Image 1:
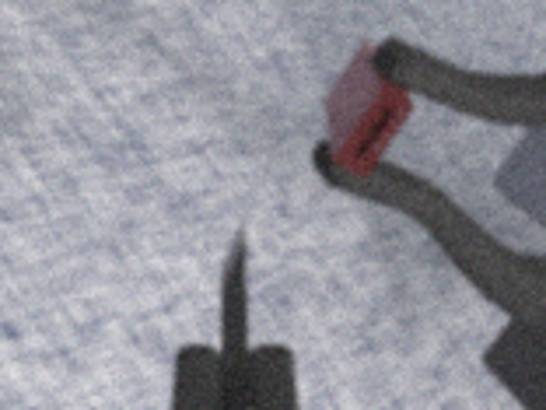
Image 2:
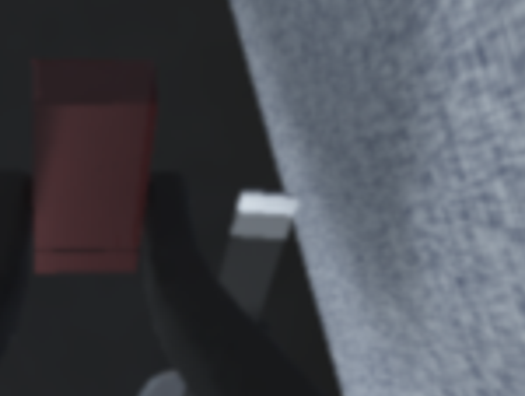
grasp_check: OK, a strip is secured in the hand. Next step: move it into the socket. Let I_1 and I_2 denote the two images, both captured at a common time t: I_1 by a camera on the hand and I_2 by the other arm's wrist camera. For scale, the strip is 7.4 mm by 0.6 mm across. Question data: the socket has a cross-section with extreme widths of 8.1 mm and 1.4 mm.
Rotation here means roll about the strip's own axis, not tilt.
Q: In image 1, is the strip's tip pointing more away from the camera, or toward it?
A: Away

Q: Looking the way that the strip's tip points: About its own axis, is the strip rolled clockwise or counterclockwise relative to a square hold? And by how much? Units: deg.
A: 27° clockwise

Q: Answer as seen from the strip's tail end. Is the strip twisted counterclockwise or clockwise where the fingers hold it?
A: Clockwise

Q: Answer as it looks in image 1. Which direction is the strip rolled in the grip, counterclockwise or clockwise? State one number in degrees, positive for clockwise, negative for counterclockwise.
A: 27

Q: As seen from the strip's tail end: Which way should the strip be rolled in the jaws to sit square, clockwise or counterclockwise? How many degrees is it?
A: 27° counterclockwise
